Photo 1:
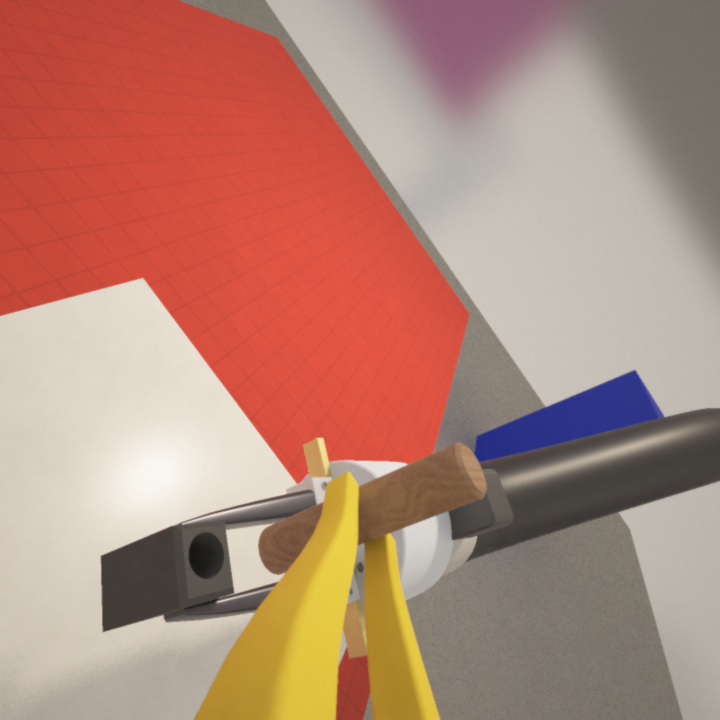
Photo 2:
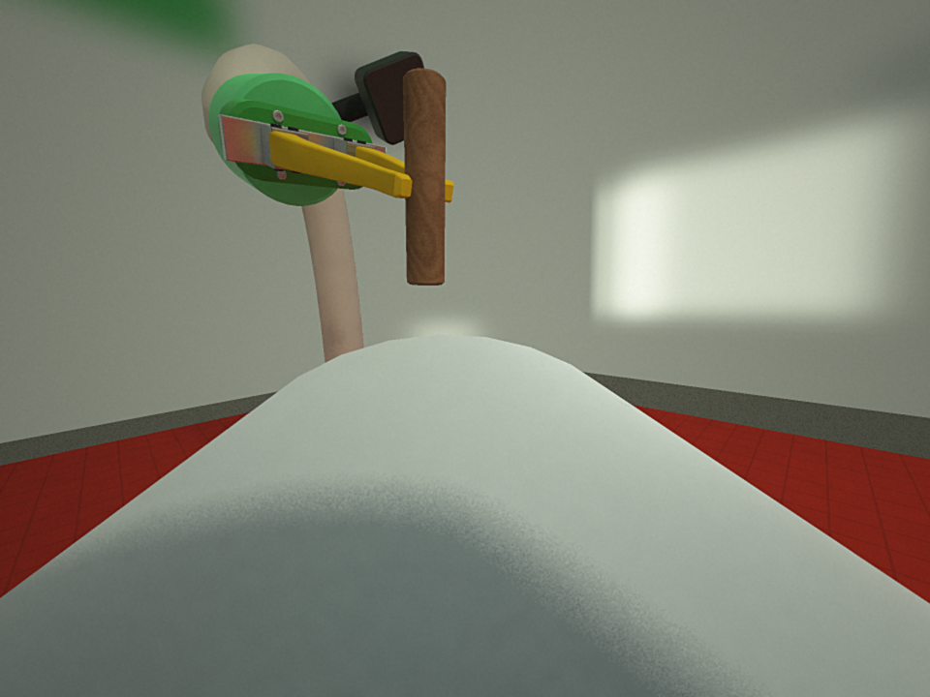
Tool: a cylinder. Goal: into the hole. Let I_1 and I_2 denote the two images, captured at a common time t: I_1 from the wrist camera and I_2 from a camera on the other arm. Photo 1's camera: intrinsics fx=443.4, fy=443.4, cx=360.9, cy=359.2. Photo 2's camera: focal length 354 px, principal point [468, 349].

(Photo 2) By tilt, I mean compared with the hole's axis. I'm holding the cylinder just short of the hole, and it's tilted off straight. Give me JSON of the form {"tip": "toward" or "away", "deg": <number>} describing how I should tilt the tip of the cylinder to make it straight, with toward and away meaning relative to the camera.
{"tip": "away", "deg": 1.7}

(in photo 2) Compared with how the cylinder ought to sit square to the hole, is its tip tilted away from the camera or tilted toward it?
Toward it

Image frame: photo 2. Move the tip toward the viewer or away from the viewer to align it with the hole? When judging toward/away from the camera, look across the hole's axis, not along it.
Away

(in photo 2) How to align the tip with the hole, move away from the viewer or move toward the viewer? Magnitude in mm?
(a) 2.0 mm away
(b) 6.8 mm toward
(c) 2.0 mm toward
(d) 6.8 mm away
a

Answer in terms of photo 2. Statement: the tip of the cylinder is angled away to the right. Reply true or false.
false

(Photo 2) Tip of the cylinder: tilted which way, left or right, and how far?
2.3° to the left
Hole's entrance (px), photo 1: [206, 554]
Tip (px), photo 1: [273, 550]
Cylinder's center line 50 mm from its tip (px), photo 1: [403, 497]
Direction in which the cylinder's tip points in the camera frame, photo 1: [-0.80, 0.46, 0.39]
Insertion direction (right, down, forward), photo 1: [-0.82, 0.42, 0.38]
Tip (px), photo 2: [425, 284]
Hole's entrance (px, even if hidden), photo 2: [441, 348]
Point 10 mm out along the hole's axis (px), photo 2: [440, 325]
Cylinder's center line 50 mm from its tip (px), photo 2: [424, 146]
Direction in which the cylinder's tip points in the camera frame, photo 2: [-0.02, 0.97, 0.25]
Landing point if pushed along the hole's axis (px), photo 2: [428, 350]
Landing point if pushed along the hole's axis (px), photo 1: [213, 571]

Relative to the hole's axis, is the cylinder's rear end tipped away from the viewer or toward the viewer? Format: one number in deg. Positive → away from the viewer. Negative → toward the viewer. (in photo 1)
-1.4

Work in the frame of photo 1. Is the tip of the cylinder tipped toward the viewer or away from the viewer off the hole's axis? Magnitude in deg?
Away, 1.4 degrees

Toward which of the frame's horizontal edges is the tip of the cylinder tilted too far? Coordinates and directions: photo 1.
Toward the bottom edge

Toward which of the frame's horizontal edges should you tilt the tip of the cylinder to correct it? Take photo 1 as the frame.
Toward the top edge

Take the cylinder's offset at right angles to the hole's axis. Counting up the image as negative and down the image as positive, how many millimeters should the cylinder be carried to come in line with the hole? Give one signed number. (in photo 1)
-5.7 mm
